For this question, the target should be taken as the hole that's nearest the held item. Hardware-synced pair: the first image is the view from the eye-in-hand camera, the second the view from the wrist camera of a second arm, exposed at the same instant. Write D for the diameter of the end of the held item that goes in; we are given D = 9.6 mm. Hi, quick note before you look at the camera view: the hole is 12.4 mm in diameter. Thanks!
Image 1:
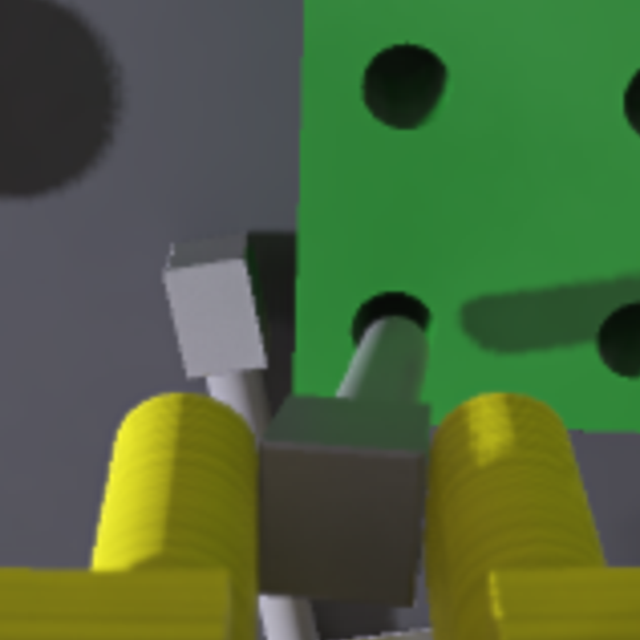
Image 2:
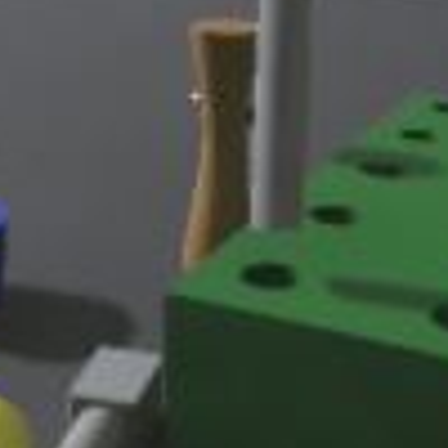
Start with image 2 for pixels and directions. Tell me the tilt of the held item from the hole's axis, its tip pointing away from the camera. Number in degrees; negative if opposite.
-15.1
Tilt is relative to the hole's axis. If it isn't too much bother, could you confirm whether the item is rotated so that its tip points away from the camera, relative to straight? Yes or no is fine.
No
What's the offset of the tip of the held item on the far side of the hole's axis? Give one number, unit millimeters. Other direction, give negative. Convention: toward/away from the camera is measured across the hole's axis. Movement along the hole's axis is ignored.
0.9
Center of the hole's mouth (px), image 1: (393, 330)
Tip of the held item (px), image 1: (395, 350)
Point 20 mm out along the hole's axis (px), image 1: (397, 389)
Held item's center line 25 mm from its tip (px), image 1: (384, 385)
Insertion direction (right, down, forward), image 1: [0.03, -0.45, 0.89]
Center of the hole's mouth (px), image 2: (272, 275)
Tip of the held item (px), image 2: (276, 227)
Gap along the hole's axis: 9.3 mm
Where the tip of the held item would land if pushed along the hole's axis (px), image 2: (274, 274)
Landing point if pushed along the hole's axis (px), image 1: (393, 324)
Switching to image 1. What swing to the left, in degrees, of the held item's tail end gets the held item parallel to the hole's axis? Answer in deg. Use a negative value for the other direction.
-4.0
